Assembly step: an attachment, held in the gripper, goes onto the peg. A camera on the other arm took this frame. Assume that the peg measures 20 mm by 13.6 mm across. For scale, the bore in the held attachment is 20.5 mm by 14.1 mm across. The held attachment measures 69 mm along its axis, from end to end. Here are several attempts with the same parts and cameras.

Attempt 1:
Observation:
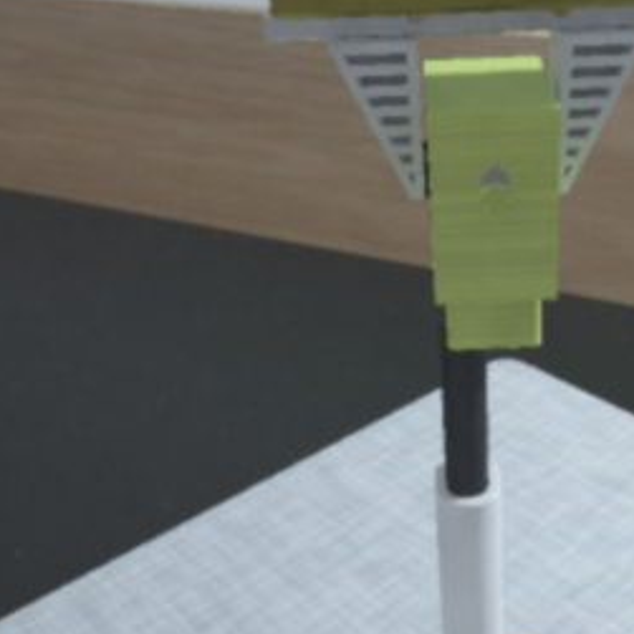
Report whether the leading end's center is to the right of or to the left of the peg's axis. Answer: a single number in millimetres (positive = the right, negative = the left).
8.4
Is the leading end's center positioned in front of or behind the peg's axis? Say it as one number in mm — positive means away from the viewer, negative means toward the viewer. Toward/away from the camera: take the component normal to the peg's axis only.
5.0
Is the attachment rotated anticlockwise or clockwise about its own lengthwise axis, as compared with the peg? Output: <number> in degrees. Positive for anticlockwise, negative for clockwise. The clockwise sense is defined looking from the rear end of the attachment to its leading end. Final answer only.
0
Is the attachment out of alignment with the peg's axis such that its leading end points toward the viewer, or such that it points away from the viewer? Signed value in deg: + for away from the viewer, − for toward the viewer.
0
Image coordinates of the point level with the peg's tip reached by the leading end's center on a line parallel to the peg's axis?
(491,323)

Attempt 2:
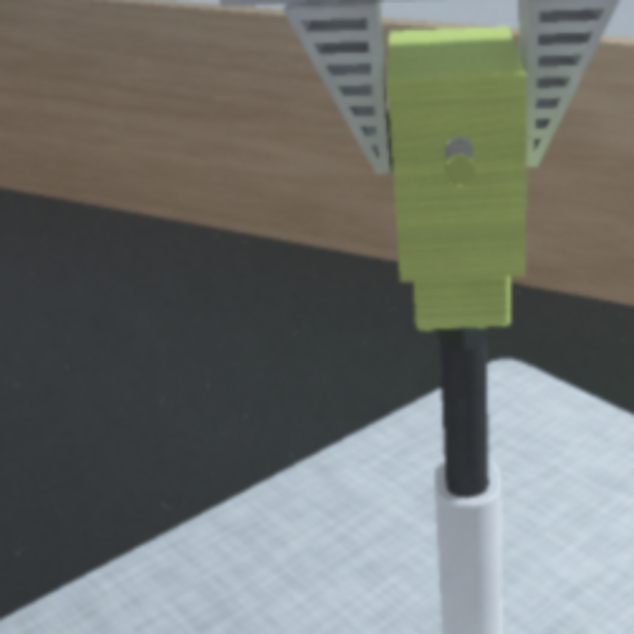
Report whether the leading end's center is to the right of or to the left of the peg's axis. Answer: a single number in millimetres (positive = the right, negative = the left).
0.0
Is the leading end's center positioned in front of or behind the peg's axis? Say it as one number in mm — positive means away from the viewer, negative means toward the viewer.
0.0
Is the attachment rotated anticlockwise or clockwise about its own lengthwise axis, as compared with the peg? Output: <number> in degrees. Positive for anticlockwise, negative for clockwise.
0
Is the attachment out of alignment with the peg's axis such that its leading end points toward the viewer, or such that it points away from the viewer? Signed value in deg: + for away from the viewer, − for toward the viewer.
0
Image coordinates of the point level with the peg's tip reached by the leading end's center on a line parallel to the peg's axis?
(462,332)

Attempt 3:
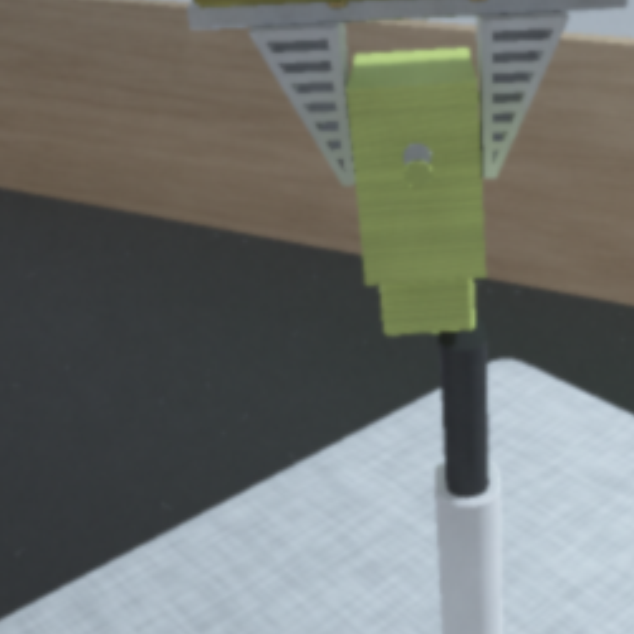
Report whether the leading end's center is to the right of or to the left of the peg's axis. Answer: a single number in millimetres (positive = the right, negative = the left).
-9.3
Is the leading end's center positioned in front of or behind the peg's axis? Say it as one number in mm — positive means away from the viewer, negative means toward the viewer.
8.8
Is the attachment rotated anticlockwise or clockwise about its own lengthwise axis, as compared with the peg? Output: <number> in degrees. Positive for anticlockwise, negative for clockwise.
0
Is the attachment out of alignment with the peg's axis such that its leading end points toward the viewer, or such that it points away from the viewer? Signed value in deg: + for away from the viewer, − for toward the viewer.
-4
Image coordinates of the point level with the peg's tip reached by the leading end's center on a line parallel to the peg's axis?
(429,319)

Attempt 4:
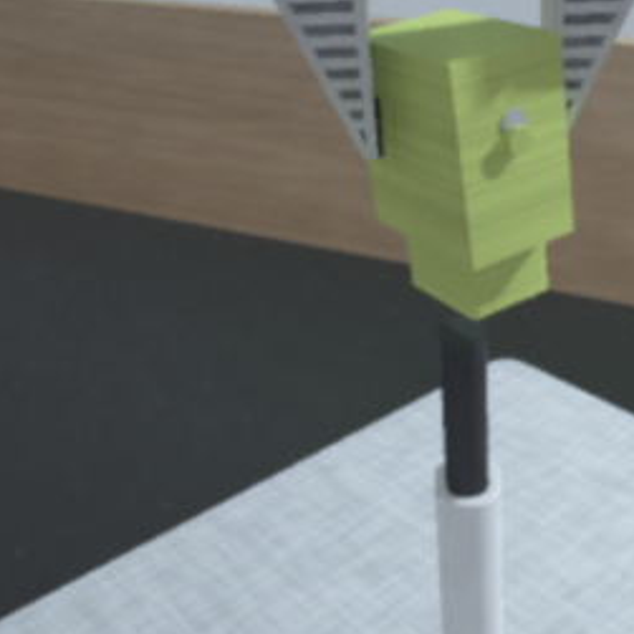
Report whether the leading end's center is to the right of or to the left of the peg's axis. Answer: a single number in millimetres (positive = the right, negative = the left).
5.2
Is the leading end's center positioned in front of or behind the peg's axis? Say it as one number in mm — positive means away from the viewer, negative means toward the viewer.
0.3
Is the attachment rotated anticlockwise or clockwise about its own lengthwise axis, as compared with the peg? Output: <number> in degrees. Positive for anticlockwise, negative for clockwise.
32
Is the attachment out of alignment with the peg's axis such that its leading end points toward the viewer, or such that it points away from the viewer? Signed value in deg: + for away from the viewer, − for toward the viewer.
0
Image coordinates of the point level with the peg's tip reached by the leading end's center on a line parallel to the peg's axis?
(480,331)

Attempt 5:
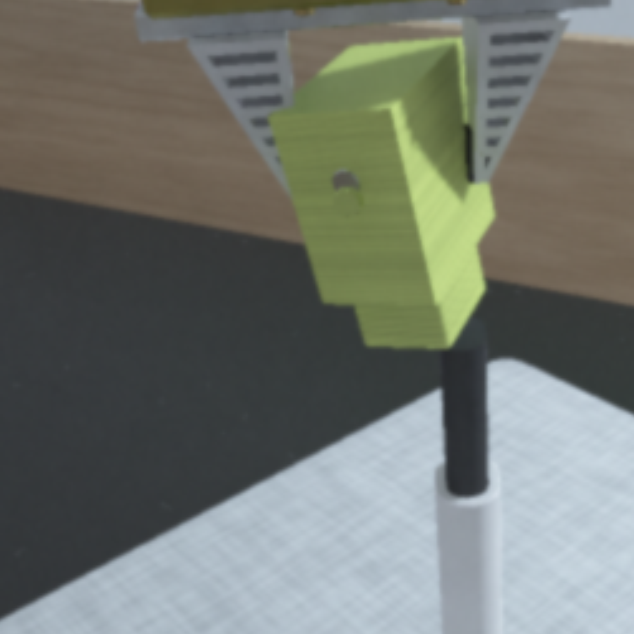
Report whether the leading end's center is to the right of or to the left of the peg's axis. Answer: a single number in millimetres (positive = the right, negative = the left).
-9.9
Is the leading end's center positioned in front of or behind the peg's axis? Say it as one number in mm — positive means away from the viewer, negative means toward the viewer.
-3.7
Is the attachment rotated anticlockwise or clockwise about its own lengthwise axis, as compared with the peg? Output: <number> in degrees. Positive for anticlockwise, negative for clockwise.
-22
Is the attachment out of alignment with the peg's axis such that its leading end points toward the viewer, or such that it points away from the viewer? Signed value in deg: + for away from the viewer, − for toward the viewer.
2
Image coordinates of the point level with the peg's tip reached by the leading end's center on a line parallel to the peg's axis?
(427,340)

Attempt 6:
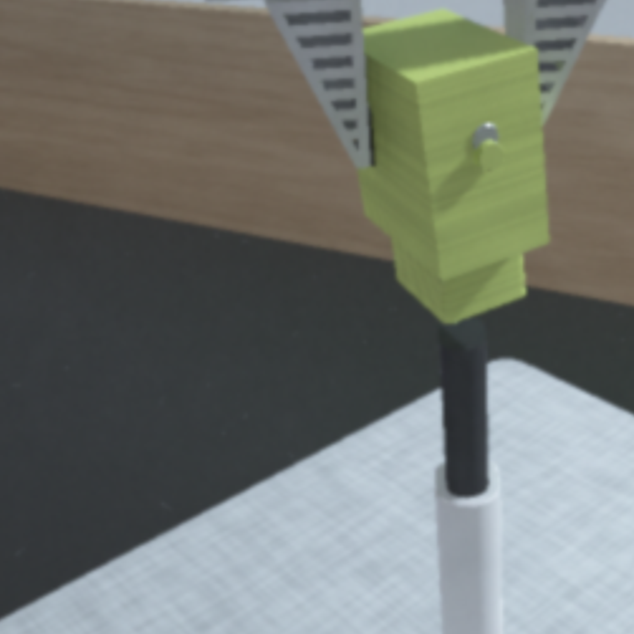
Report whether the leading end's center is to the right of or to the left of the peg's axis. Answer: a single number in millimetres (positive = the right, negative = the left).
-0.2
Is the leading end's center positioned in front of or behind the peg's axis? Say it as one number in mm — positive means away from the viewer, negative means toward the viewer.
2.8
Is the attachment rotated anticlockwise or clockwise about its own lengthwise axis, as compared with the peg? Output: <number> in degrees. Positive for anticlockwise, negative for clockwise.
26
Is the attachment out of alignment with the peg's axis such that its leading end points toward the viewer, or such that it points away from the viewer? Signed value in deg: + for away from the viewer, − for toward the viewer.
4
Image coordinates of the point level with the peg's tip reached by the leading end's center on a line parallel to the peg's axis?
(461,328)

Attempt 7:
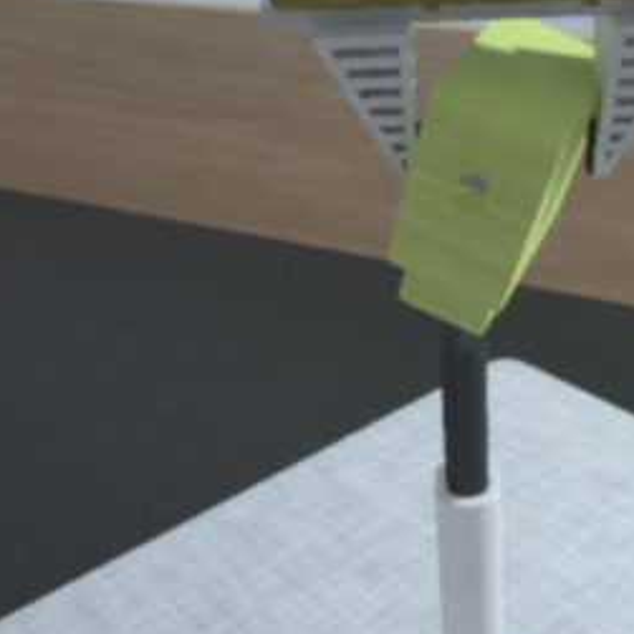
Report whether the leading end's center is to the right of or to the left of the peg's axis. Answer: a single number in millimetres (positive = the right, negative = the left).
-0.2
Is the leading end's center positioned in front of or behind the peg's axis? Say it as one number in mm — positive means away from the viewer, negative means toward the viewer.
2.3
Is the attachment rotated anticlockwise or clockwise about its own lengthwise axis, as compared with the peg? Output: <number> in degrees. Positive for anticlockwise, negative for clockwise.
-23
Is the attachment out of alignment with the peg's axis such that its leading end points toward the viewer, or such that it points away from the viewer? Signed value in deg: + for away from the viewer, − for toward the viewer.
18
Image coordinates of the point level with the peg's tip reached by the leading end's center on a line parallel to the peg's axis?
(461,328)

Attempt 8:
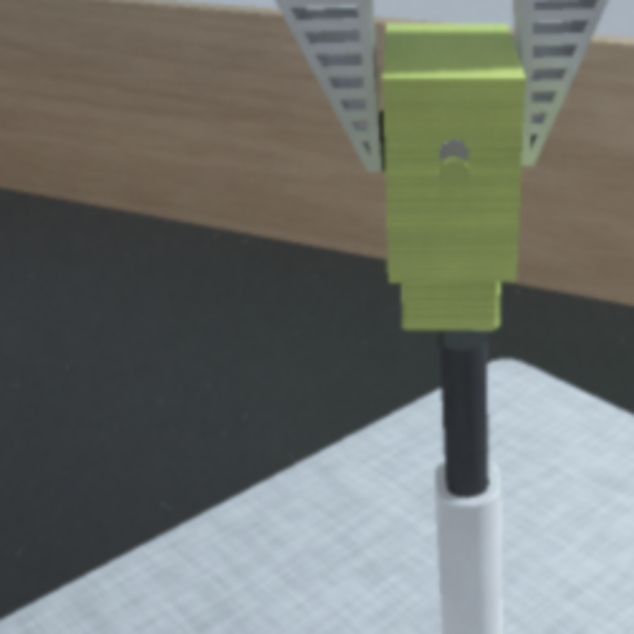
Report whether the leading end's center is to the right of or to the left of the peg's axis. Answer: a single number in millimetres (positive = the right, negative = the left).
-3.4
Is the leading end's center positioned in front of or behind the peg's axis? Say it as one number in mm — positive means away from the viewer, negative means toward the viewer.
-3.7
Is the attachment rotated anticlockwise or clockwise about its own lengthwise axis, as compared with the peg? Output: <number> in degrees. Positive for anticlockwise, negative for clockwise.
0
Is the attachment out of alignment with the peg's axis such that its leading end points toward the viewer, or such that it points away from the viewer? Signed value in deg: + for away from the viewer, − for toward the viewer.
2
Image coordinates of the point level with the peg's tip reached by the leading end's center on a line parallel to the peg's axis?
(450,339)
